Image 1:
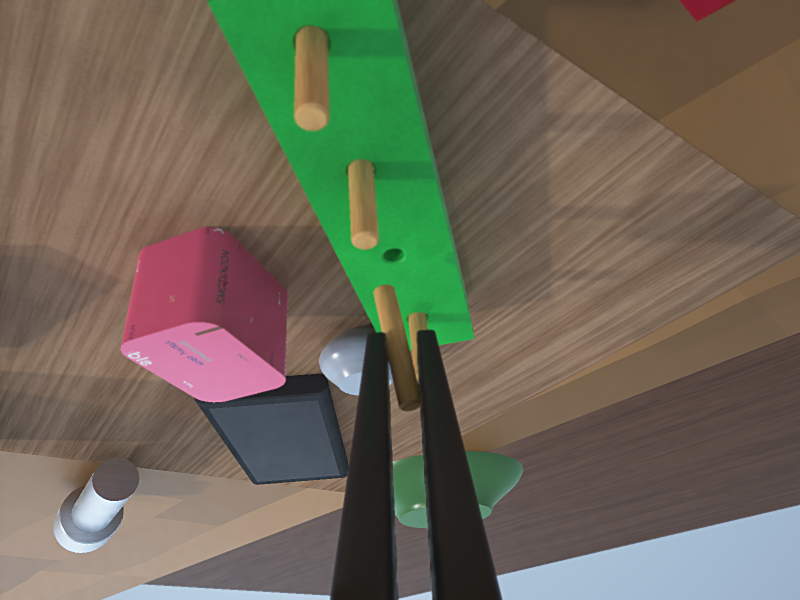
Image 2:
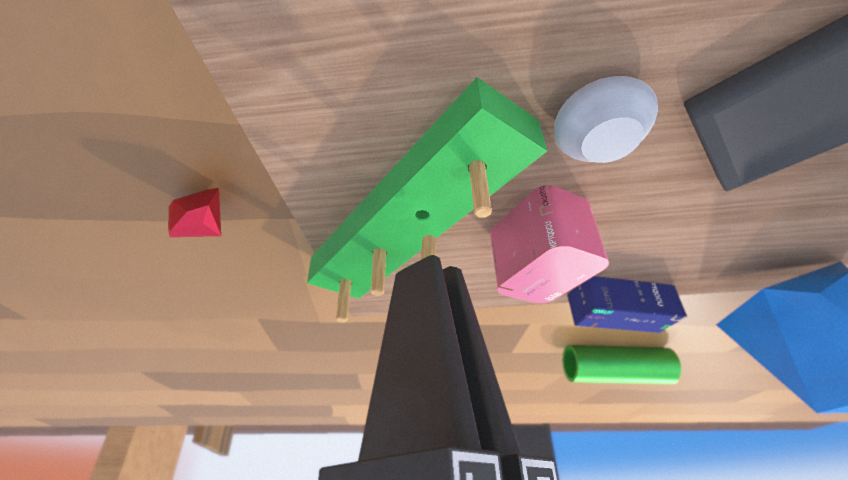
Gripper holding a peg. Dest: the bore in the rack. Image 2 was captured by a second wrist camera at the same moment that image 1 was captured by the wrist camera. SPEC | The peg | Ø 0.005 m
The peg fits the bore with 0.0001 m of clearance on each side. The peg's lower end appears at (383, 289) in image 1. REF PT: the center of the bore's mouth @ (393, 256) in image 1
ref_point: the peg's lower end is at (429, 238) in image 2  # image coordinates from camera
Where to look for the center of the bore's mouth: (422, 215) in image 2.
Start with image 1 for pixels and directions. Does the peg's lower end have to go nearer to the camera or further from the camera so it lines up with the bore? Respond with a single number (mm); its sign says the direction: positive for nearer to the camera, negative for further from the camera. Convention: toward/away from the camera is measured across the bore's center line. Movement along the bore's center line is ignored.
0
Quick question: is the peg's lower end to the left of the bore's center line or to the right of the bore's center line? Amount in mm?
3 mm left
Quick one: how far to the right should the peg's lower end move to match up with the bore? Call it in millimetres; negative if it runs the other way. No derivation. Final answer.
3
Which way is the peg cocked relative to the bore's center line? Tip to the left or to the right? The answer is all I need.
left
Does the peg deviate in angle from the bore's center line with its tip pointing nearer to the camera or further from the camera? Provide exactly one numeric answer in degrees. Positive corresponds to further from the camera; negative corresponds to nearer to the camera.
-1
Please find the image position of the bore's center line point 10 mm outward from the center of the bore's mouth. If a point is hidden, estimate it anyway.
(397, 291)
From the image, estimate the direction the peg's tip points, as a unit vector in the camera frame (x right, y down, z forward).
[-0.20, -0.83, 0.53]
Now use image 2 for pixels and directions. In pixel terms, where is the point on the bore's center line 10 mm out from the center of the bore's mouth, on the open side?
(422, 238)
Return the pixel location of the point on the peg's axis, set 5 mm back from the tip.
(428, 249)
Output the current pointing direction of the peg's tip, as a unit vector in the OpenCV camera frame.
[0.05, -0.75, 0.66]
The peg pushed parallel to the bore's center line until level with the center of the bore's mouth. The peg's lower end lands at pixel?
(428, 218)
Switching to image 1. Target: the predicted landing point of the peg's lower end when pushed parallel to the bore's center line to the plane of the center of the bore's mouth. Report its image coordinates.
(381, 258)
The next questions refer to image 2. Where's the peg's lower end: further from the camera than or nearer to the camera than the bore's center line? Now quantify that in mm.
2 mm further
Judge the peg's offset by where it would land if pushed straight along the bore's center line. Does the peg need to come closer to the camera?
Yes.
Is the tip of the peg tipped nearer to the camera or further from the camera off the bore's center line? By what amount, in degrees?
6° further
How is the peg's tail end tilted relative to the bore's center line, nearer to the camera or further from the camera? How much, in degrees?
6° nearer
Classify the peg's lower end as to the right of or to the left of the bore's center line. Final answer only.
right
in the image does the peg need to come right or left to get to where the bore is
left
